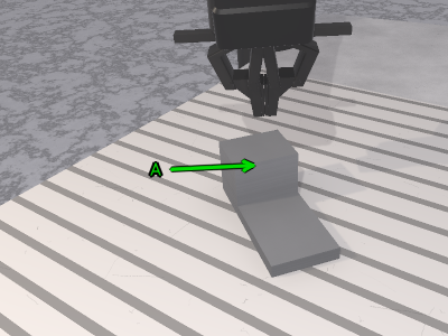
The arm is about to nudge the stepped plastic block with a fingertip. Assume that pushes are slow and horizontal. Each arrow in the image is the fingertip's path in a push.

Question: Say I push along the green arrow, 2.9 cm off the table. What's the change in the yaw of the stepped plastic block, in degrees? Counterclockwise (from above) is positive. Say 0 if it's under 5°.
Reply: -28
